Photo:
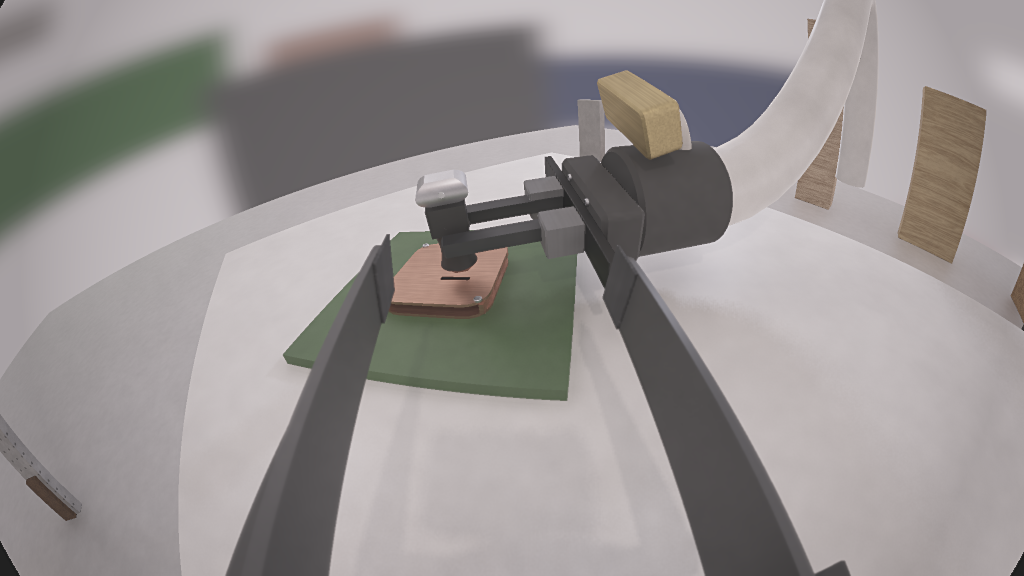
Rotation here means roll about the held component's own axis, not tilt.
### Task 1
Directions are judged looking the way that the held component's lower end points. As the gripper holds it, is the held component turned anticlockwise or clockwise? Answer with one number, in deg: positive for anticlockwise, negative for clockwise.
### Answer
0
